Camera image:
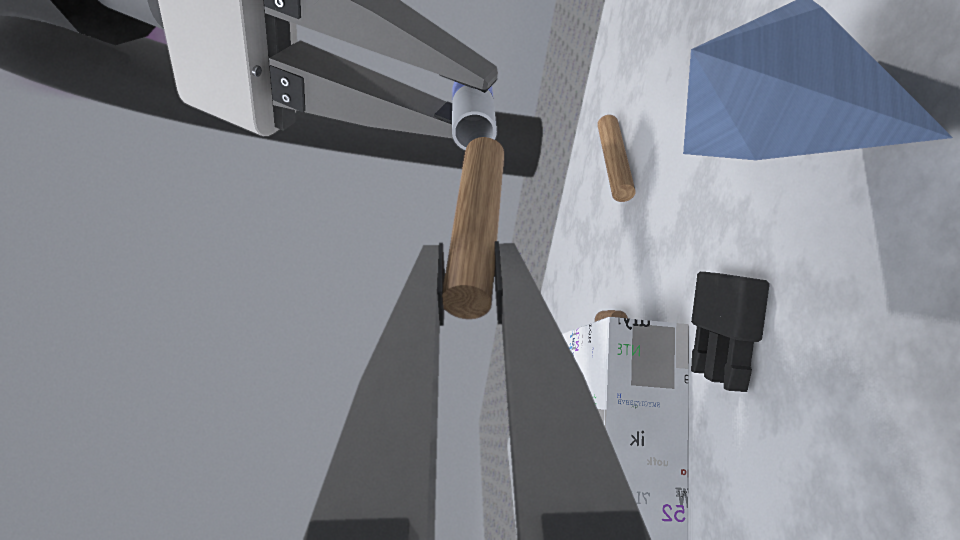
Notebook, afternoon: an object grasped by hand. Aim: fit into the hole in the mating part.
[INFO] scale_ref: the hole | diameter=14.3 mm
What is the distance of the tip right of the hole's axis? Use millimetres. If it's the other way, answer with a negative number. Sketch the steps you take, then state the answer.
Tip at [484, 153], hole at [474, 132]
Gap along the axis ≈ 20.7 mm
Pushed straight in, it lands at [482, 125]
Its miss has a component of 8.8 px right
Scale that way ≈ 2.68 px/mm
Offset = 8.8 / 2.68 = 3.3 mm
=> +3.3
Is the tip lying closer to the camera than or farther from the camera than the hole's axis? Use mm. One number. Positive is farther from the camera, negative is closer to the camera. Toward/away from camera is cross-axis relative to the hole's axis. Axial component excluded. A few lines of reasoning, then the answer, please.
Tip at [484, 153], hole at [474, 132]
Gap along the axis ≈ 20.7 mm
Pushed straight in, it lands at [482, 125]
Its miss has a component of 6.5 px closer to the camera
Scale that way ≈ 2.42 px/mm
Offset = 6.5 / 2.42 = 2.7 mm
=> -2.7
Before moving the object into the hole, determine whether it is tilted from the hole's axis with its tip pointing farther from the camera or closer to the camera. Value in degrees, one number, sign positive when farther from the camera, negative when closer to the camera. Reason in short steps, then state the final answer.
If it were straight, the object would be seen about 31° from end-on
It's seen about 34° from end-on
Its rear end leans 34 - 31 = 3° farther from the camera, so its tip points closer to the camera
=> -3
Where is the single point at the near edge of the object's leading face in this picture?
[483, 137]
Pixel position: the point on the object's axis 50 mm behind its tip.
[472, 252]
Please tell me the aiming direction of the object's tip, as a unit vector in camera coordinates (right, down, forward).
[0.08, -0.70, 0.71]
